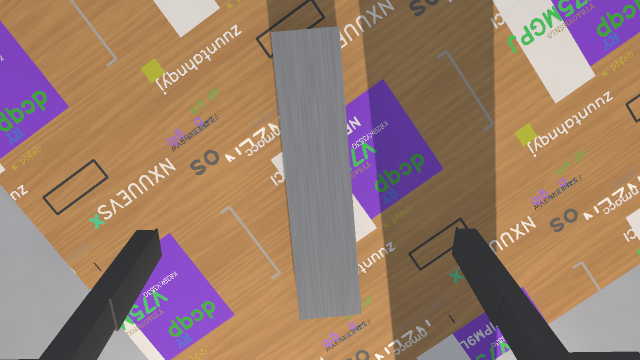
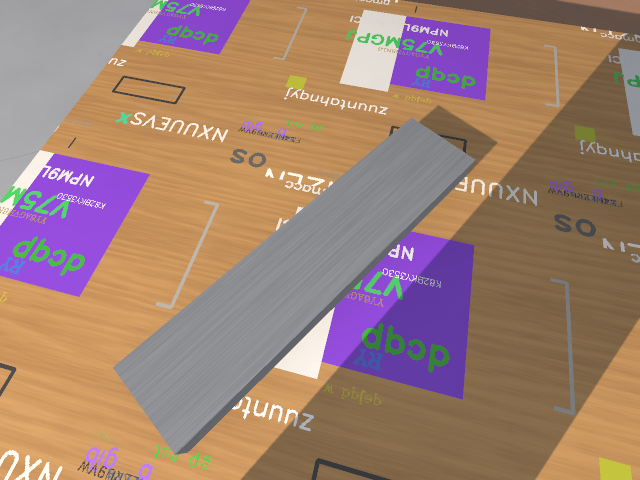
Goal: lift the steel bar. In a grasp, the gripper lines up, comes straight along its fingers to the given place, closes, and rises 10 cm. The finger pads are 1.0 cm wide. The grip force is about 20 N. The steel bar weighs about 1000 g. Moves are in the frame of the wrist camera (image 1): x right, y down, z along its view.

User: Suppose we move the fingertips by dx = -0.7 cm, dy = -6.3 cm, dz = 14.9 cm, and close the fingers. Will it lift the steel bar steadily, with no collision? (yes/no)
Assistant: no

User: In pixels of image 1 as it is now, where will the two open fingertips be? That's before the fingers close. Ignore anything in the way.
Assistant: (235, 116) and (373, 116)

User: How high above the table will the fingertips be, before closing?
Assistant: 0.6 cm
